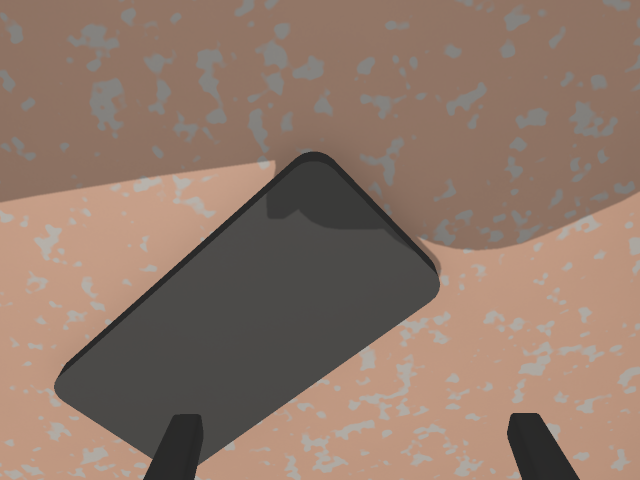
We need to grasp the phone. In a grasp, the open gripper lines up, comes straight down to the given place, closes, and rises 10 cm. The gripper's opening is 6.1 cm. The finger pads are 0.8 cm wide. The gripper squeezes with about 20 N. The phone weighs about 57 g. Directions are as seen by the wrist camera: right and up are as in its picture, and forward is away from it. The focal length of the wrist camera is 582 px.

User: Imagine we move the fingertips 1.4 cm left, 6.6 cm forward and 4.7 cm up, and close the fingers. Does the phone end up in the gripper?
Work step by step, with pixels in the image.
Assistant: Open fingertips: [199, 208] and [394, 207]
Their height above the table: 0.4 cm
Way in: clear.
The fingers overlap it by 0.4 cm from their tips.
They meet a corner or a slope.
That's too steep for friction to hold.
Answer: No

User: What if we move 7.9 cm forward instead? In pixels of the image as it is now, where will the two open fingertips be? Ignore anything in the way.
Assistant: [250, 348] and [432, 348]

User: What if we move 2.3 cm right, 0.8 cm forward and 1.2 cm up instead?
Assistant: [318, 358] and [603, 356]

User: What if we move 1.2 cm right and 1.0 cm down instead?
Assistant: [264, 473] and [570, 472]
